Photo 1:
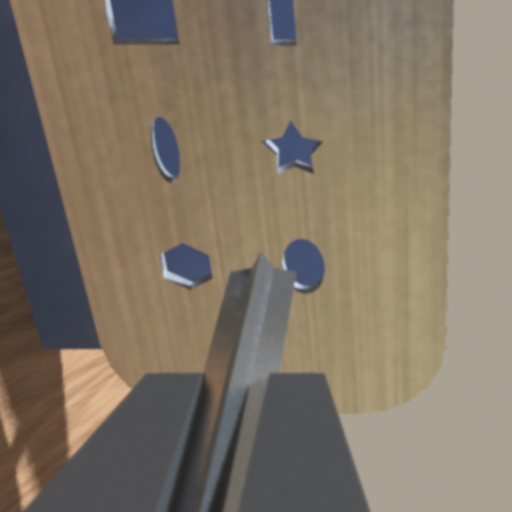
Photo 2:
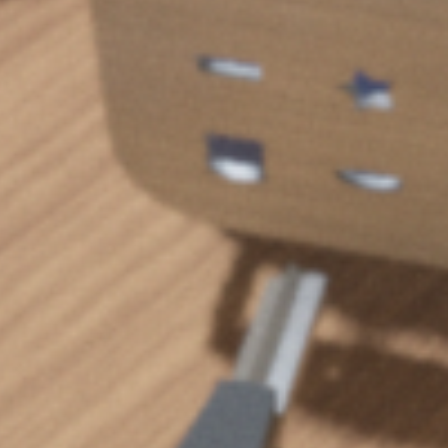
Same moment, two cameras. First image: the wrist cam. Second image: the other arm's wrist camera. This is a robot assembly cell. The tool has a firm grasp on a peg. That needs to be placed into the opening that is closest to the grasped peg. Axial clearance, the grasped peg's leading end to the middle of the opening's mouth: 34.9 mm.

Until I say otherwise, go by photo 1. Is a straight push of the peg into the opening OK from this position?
Yes. It's lined up and straight, so slide it straight in.
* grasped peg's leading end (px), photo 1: (264, 280)
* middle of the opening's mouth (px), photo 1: (293, 150)
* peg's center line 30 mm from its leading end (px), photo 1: (226, 454)
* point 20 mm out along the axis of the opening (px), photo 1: (278, 219)
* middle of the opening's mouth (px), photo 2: (367, 91)
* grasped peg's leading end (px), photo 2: (299, 284)
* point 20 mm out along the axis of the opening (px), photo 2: (331, 197)
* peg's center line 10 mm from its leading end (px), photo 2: (278, 348)
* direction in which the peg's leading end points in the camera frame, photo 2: [0.19, -0.65, 0.74]
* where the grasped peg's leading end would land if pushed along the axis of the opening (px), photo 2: (365, 91)
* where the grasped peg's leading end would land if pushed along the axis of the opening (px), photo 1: (293, 149)
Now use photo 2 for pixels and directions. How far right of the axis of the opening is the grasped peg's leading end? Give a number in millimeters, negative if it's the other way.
-0.3
